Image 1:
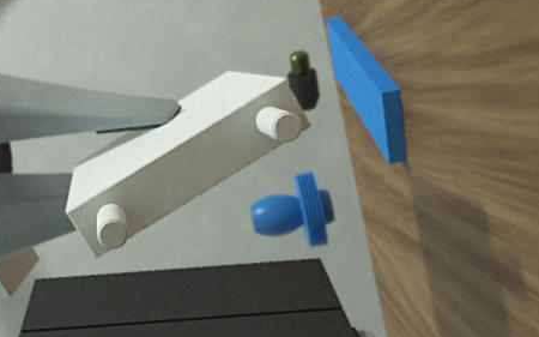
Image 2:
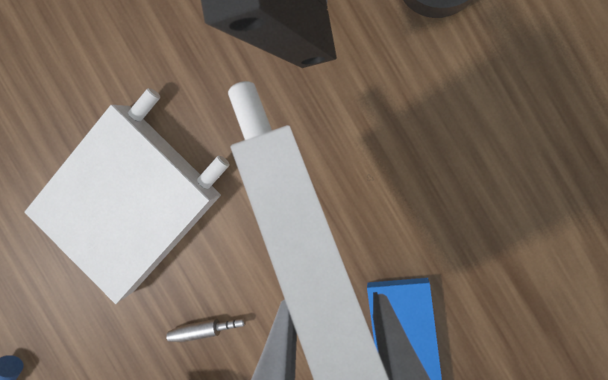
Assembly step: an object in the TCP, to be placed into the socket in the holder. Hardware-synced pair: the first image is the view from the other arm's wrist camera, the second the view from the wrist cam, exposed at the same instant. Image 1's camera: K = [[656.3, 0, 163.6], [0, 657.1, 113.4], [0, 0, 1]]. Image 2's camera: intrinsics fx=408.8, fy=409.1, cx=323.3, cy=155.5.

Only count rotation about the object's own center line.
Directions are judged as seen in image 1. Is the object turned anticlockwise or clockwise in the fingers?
Anticlockwise
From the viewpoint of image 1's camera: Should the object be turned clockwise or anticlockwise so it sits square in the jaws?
Clockwise
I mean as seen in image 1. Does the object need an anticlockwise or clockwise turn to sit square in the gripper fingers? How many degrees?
6° clockwise
